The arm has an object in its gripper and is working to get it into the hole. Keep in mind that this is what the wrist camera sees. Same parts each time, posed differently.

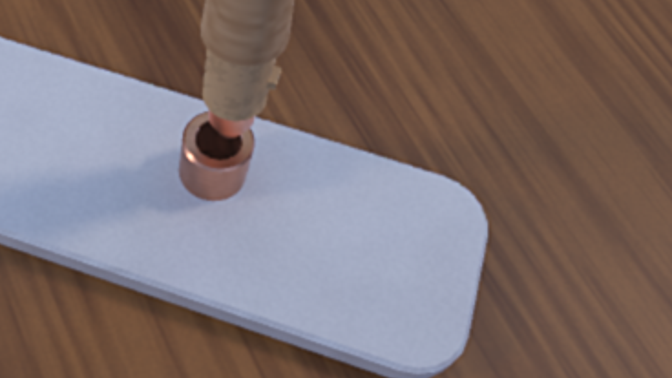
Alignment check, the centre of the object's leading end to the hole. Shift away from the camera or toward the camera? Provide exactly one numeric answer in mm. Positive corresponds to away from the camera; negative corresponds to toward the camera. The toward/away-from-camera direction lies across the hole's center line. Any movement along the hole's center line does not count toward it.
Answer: -0.9

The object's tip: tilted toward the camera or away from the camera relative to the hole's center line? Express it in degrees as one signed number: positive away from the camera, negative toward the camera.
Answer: -2

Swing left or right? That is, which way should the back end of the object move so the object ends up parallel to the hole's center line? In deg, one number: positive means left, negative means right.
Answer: -2

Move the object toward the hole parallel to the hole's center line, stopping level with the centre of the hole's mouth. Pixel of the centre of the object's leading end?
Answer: (227, 136)

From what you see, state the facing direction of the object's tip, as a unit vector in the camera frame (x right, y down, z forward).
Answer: [-0.01, 0.46, 0.89]

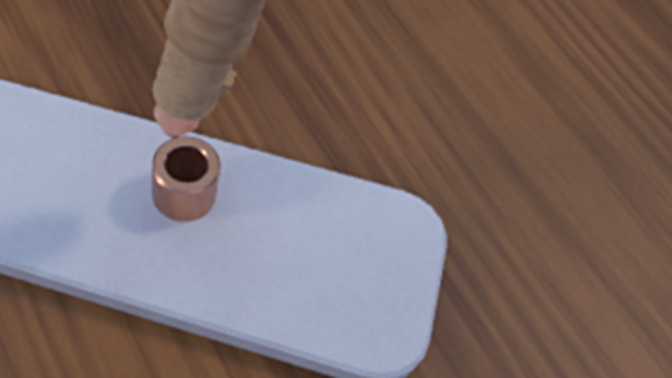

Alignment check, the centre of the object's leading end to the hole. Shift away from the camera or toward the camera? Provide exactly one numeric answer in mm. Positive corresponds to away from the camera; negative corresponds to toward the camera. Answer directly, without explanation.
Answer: 1.0

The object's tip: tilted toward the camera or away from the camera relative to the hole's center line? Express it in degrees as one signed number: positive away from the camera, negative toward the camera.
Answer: -1

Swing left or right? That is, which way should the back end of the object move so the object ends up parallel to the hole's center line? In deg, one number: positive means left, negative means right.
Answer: 10

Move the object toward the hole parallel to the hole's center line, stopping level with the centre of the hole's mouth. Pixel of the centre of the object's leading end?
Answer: (169, 167)

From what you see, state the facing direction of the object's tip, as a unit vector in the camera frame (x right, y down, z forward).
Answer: [-0.19, 0.46, 0.87]

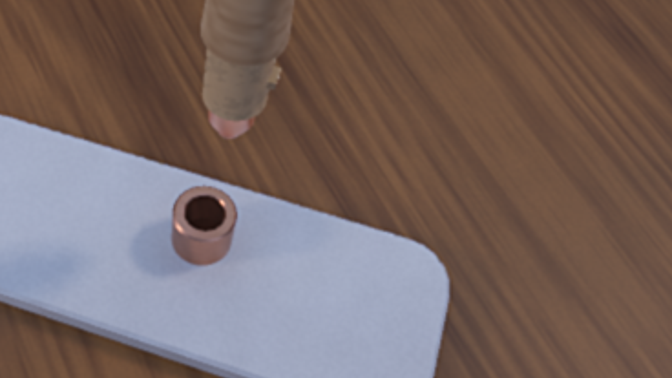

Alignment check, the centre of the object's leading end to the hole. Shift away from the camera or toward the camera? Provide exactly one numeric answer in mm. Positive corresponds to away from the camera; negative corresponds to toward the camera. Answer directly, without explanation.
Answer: -3.3

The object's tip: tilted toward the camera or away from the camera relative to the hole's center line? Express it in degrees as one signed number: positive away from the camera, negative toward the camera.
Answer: 0

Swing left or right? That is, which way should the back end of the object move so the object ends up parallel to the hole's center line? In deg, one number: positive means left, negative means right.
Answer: 0

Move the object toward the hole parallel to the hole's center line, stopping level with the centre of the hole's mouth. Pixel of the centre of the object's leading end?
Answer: (218, 198)

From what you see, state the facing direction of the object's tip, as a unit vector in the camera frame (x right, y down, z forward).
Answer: [-0.01, 0.46, 0.89]

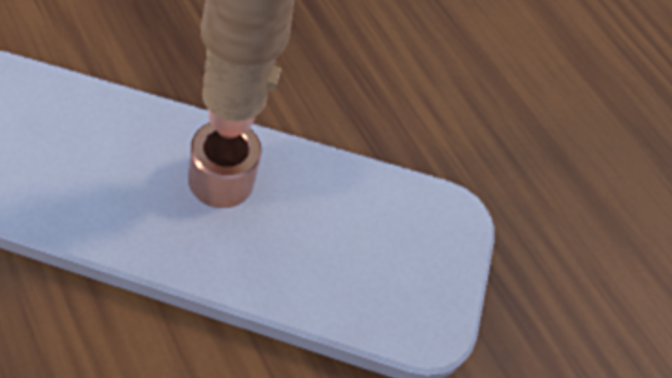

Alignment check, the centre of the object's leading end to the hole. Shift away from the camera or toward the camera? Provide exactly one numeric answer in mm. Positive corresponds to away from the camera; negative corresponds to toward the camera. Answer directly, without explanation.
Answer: 0.0

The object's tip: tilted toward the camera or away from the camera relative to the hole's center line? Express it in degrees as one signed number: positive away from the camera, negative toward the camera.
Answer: 0

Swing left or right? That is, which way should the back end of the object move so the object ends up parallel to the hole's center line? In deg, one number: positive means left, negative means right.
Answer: 0

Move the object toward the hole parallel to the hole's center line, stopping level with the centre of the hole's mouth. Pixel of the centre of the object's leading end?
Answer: (226, 147)

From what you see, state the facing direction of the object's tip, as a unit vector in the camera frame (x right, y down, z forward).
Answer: [-0.01, 0.46, 0.89]

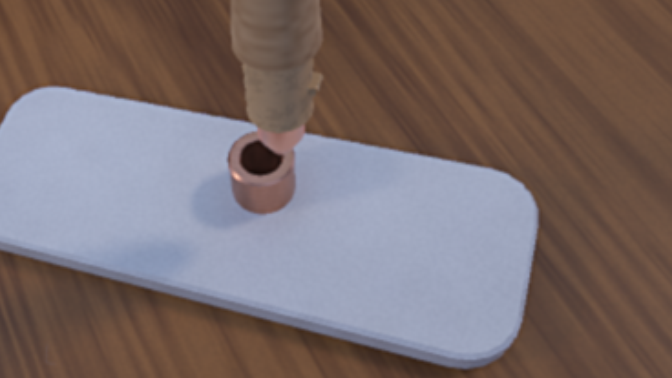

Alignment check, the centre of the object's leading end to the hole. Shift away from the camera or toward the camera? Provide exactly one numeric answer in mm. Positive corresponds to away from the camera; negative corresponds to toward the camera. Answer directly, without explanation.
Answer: 6.8

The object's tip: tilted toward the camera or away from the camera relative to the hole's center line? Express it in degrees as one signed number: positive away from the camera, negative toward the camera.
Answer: -4

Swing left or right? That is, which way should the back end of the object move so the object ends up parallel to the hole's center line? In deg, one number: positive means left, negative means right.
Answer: 0

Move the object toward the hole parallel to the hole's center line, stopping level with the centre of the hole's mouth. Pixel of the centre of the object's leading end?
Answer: (283, 188)

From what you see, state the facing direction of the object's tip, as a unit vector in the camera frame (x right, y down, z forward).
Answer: [0.16, 0.53, 0.83]

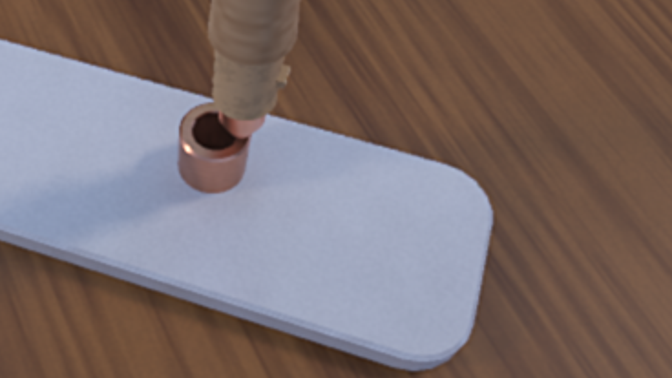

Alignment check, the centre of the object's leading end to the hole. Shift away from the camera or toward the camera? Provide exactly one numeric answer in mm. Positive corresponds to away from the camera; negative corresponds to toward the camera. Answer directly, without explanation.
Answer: 0.1

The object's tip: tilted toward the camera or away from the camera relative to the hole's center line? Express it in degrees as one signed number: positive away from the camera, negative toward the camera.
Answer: 0

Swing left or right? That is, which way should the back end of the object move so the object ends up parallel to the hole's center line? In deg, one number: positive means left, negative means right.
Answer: -1

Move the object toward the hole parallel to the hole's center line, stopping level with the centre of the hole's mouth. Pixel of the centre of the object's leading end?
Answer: (240, 133)

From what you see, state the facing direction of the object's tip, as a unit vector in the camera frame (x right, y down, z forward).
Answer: [0.03, 0.46, 0.89]
